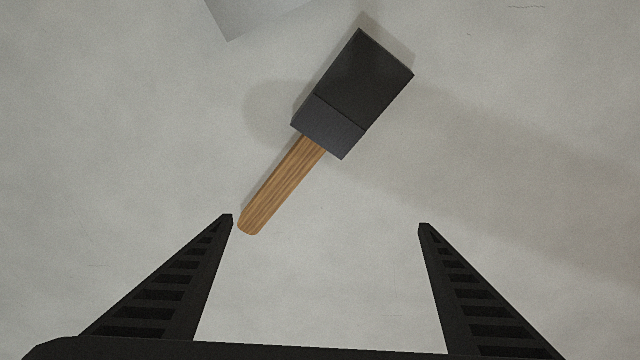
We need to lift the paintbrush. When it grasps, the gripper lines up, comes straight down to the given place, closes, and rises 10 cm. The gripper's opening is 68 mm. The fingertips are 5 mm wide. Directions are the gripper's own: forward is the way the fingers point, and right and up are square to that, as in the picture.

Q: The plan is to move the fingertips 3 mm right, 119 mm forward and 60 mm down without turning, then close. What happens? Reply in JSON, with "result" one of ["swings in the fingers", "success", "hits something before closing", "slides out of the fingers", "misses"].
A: {"result": "hits something before closing"}

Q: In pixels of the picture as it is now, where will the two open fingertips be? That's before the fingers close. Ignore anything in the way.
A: [284, 188] and [377, 192]

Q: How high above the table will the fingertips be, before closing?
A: 7 mm
